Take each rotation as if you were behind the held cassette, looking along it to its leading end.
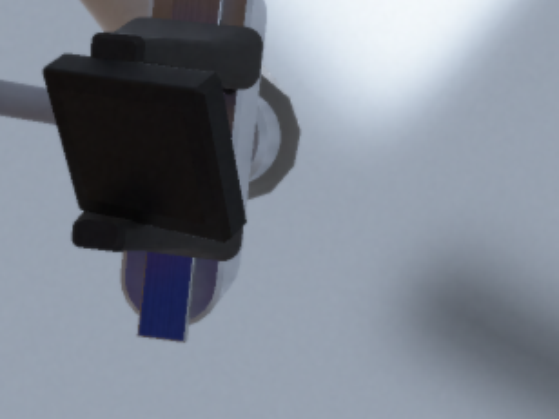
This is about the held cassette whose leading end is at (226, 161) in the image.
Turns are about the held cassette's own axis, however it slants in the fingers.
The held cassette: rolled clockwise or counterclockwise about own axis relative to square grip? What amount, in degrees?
31° clockwise
